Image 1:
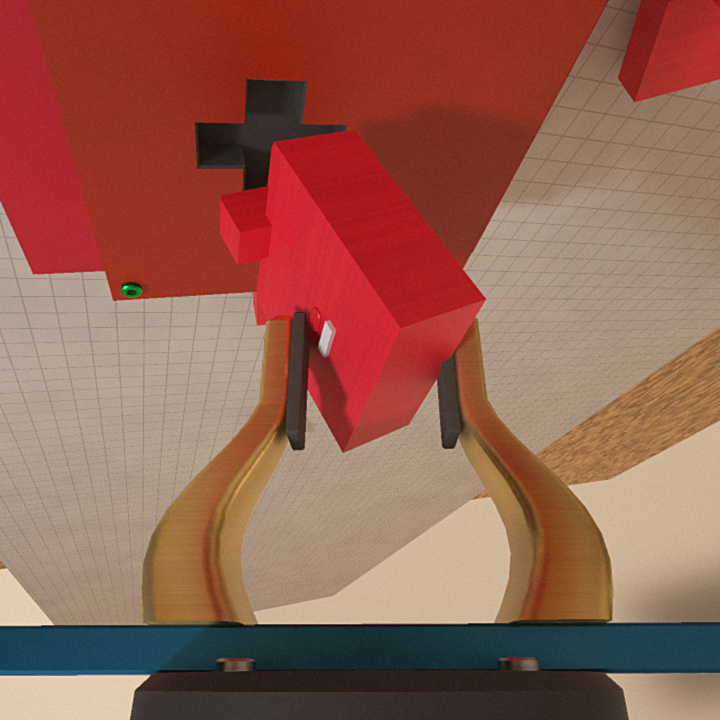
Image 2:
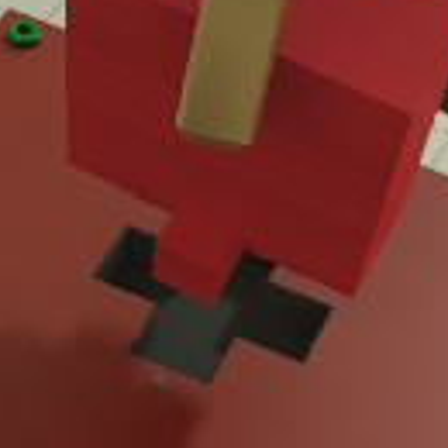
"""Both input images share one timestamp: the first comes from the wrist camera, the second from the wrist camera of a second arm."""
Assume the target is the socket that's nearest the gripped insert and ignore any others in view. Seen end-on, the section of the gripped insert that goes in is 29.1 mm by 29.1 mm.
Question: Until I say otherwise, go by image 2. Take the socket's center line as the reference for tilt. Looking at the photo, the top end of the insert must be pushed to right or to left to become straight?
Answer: right

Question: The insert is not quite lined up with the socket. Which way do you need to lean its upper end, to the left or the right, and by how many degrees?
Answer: To the right, 2°

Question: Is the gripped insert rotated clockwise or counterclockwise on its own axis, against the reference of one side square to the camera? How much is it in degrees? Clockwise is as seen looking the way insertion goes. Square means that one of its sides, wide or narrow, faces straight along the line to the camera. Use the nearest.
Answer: 19 degrees clockwise

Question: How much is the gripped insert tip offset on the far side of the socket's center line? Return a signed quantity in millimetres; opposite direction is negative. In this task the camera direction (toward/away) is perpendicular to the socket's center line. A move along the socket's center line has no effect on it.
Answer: -0.1

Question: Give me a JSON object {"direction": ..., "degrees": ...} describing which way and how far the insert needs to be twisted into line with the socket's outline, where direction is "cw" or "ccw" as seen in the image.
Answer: {"direction": "ccw", "degrees": 3}

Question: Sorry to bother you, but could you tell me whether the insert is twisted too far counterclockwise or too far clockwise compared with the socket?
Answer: Clockwise

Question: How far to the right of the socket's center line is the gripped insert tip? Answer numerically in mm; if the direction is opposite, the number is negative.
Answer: 0.1

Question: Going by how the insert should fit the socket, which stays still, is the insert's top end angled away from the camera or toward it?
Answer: The top end is angled 16 degrees toward the camera.

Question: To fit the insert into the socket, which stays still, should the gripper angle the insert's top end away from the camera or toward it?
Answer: Angle the top end 16 degrees away from the camera.

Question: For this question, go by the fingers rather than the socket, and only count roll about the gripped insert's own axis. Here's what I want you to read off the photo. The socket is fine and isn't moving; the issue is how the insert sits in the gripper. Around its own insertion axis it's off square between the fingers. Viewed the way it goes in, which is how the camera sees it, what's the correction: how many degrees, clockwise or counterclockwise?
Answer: 16 degrees counterclockwise

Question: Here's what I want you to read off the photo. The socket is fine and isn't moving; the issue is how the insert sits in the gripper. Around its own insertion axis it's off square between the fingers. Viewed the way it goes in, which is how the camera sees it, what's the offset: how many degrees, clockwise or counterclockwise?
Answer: 16 degrees clockwise
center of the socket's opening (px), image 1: (271, 147)
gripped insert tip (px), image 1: (283, 198)
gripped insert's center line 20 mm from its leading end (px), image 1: (328, 266)
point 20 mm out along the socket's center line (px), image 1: (286, 213)
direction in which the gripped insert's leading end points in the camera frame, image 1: [-0.48, -0.78, 0.40]
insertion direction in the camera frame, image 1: [-0.22, -0.86, 0.47]
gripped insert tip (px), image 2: (230, 211)
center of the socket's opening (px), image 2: (212, 292)
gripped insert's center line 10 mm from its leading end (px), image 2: (237, 172)
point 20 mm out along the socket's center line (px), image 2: (235, 189)
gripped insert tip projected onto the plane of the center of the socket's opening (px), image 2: (213, 292)
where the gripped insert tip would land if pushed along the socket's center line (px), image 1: (272, 146)

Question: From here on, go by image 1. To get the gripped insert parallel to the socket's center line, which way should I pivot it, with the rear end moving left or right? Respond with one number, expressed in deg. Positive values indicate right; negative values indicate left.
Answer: -16
